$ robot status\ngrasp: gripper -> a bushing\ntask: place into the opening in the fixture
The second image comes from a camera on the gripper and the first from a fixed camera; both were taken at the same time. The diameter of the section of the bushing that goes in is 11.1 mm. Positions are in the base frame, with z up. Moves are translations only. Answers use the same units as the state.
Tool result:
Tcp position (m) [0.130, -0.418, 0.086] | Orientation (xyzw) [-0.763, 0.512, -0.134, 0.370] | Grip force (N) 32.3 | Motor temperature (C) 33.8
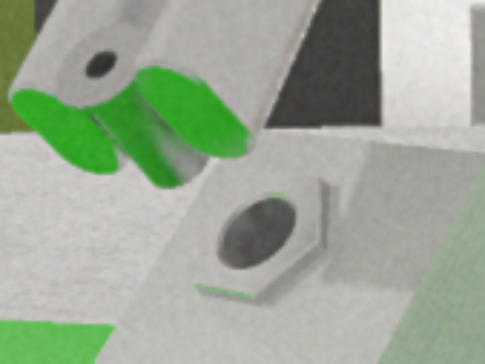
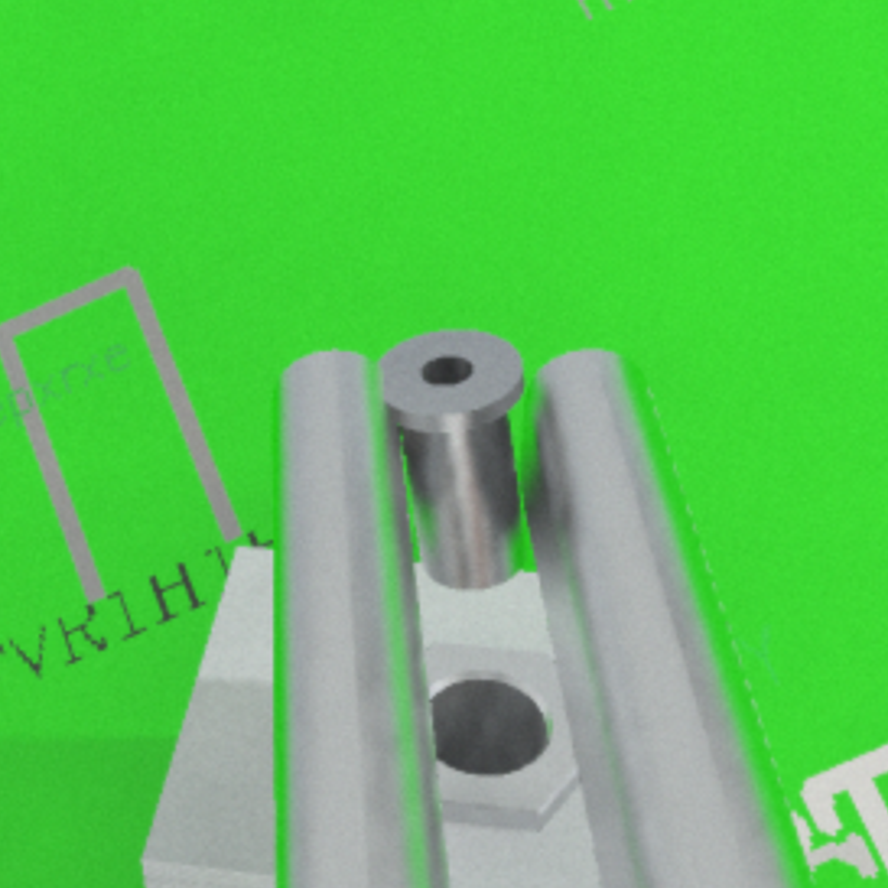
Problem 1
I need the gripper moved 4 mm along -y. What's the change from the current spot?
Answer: [0.000, -0.004, 0.000]
